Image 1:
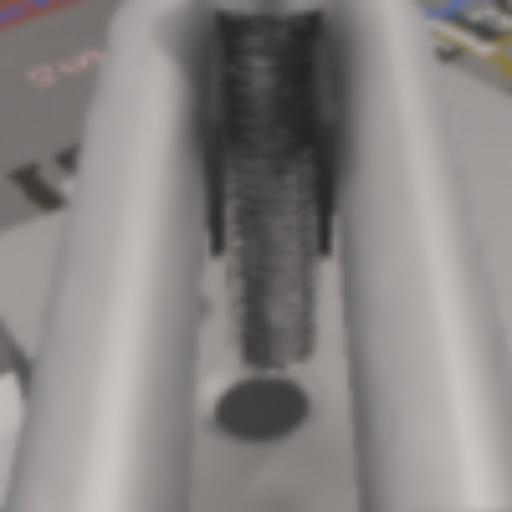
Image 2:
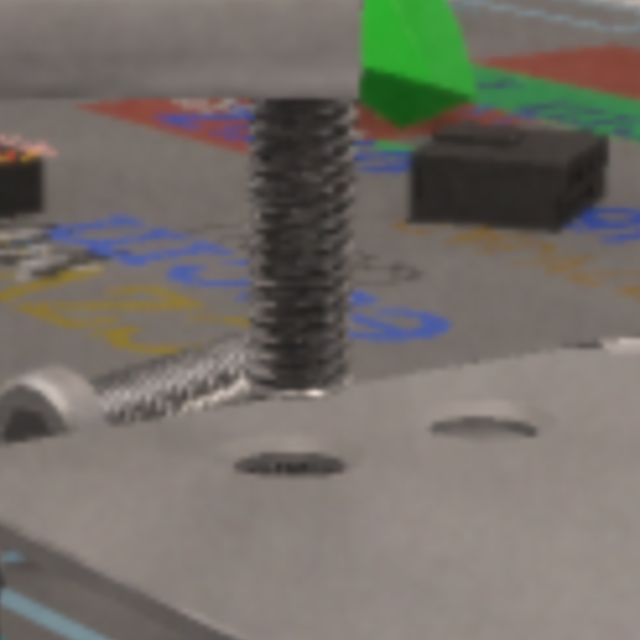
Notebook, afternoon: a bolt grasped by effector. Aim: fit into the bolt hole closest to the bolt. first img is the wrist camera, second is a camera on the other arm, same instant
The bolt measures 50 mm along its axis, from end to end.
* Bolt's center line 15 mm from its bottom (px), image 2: (301,213)
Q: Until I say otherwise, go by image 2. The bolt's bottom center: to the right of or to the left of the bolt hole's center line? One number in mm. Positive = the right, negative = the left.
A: 1
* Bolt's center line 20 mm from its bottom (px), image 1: (271,193)
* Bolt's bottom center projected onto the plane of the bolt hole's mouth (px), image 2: (296,461)
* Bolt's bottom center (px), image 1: (273,347)
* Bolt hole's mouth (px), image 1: (260,399)
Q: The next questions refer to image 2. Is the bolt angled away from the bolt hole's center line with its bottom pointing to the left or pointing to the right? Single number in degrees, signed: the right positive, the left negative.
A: 0
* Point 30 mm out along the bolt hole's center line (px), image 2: (296,108)
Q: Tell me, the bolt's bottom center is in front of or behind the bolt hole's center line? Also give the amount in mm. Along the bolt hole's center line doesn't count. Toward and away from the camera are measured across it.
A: 2 mm in front
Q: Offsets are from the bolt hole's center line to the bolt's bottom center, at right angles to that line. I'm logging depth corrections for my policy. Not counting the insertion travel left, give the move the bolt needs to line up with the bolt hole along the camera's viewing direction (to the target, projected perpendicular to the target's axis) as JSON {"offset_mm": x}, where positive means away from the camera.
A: {"offset_mm": 2}
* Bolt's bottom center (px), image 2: (298,382)
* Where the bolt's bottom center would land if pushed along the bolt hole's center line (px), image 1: (280,395)
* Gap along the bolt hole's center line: 7 mm
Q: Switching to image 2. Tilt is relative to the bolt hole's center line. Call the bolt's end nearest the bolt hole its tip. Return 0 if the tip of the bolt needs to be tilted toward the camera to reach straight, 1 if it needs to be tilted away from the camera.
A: 0
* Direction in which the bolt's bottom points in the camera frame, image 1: [0.01, 0.87, 0.50]
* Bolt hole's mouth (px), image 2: (291,455)
